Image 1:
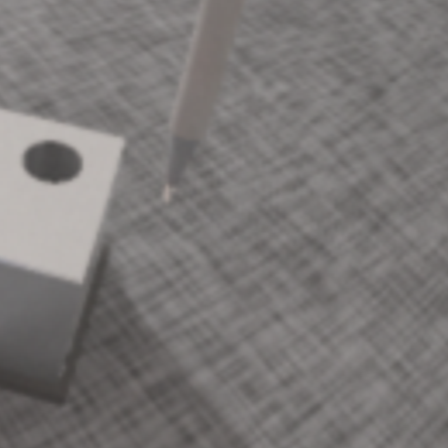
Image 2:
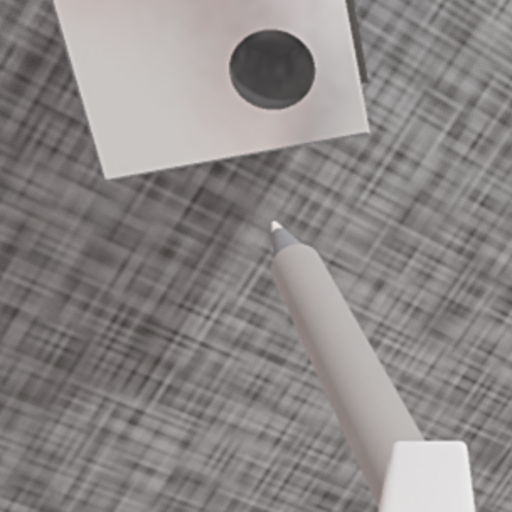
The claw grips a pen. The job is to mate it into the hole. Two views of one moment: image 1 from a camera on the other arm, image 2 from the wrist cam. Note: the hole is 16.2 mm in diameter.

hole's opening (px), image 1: (52, 161)
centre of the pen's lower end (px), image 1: (165, 201)
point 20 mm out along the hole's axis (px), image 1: (59, 103)
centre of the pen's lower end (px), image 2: (274, 223)
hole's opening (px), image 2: (272, 70)
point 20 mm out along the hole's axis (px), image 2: (272, 98)
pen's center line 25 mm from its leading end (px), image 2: (300, 274)
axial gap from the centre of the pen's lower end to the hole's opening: 1.9 mm
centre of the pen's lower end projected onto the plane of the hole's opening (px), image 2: (274, 220)
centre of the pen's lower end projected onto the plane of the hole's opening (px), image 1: (164, 206)

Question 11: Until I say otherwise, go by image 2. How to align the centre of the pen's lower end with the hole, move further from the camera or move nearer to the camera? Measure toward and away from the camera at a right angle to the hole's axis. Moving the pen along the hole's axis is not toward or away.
nearer

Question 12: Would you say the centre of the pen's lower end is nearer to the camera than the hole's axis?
no

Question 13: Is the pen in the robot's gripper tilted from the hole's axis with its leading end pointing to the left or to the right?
left

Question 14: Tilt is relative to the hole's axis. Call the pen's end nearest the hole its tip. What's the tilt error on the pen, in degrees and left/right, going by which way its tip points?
10.5° left

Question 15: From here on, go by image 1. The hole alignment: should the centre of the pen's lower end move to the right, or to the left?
left

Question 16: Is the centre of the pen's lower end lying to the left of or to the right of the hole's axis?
right

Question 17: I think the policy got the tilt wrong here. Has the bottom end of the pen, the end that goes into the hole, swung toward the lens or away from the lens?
toward

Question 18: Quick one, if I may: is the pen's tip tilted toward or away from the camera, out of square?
Toward
